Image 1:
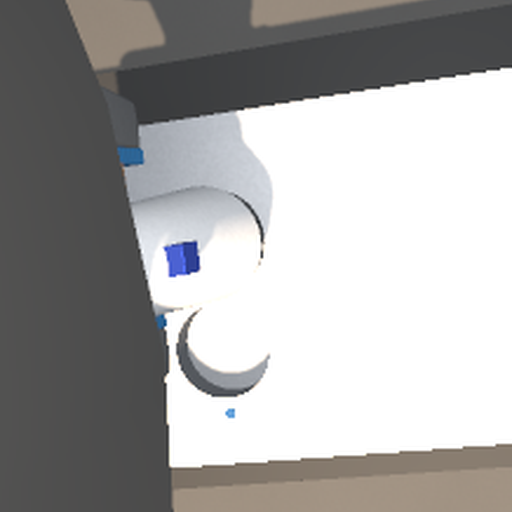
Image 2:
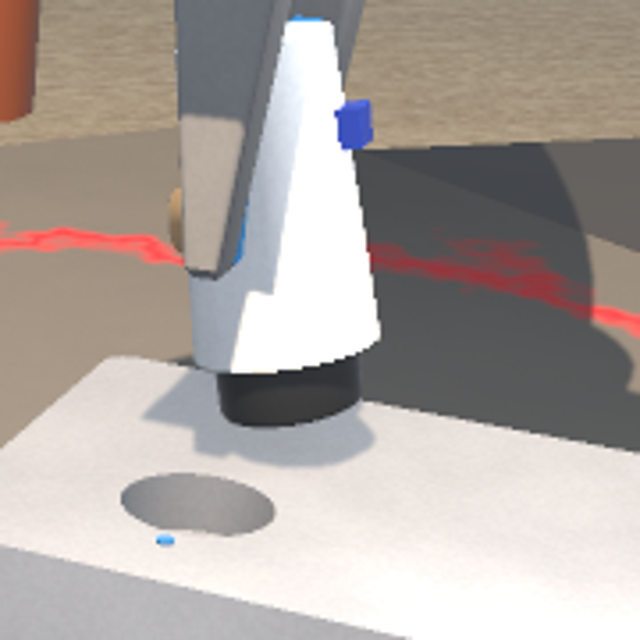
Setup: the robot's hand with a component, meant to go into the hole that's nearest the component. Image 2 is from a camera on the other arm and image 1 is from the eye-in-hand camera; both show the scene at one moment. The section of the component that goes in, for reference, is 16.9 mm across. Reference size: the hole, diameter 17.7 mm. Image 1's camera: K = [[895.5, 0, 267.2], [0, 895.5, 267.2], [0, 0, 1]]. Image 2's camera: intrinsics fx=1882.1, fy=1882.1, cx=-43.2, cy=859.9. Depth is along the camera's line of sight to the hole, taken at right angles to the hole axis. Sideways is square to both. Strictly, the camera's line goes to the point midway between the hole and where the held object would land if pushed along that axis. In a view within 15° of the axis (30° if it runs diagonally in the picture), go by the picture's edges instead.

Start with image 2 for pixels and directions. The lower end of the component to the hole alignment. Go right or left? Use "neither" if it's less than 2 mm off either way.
left

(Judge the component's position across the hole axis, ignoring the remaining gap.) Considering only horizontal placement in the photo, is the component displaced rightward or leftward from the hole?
It's displaced rightward.

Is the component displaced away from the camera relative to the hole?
Yes

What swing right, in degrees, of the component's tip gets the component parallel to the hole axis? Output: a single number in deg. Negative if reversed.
-14
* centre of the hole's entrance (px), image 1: (222, 351)
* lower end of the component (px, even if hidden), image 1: (222, 239)
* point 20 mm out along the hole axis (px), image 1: (192, 374)
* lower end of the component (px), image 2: (291, 404)
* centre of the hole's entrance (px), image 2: (197, 504)
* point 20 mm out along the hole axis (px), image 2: (219, 331)
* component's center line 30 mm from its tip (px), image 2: (263, 144)
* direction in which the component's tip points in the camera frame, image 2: [0.19, 0.85, 0.49]
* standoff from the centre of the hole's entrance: 5.9 mm
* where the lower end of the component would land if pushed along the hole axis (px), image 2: (284, 451)
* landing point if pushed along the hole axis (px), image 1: (230, 237)
